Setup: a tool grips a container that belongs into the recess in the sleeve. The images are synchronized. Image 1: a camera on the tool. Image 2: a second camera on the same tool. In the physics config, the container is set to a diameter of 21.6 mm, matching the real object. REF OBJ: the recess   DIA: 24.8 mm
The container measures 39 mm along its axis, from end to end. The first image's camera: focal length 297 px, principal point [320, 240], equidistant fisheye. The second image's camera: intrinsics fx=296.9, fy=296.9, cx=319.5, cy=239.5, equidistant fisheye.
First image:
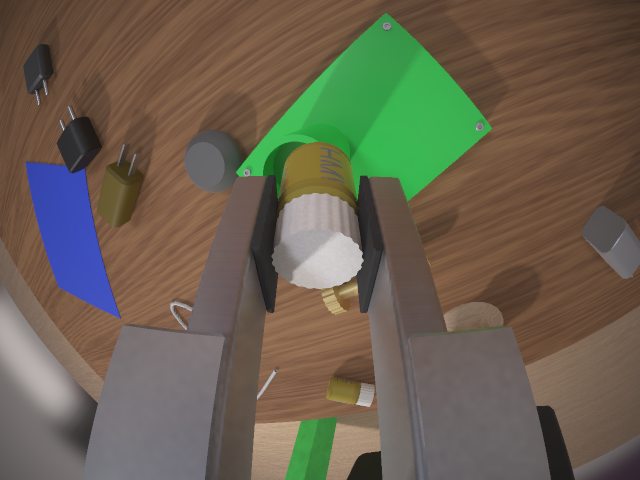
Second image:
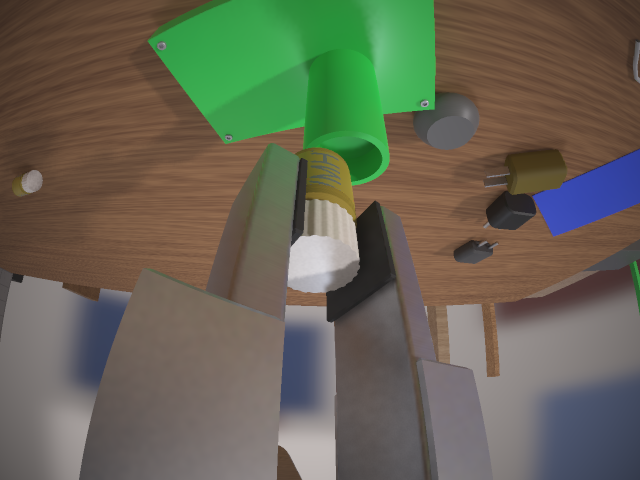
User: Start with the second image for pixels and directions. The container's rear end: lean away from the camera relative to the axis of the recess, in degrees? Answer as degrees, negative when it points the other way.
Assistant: -21.0

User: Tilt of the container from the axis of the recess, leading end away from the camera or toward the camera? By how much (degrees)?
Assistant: 21.0° away

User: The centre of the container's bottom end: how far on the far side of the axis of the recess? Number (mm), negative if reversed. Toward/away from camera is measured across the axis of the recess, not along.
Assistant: -1.4

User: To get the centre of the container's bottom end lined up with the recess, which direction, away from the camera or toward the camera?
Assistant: Away

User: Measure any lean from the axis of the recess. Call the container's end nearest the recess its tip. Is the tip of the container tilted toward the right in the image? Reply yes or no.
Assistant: no

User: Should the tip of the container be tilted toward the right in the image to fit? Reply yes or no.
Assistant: yes
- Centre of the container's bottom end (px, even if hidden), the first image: [317, 169]
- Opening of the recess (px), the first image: [296, 176]
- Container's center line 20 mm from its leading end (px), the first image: [317, 208]
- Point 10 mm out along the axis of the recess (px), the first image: [288, 183]
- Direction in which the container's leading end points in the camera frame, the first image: [0.00, -0.71, 0.71]
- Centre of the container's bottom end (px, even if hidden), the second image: [316, 173]
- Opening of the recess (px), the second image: [346, 161]
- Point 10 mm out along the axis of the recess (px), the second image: [346, 185]
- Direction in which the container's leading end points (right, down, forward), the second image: [0.00, -0.71, 0.71]
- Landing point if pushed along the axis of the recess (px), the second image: [316, 158]
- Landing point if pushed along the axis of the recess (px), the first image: [321, 165]

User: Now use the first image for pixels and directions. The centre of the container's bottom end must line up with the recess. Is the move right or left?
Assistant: Left

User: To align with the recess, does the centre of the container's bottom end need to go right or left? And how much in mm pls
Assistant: 9.0 mm left
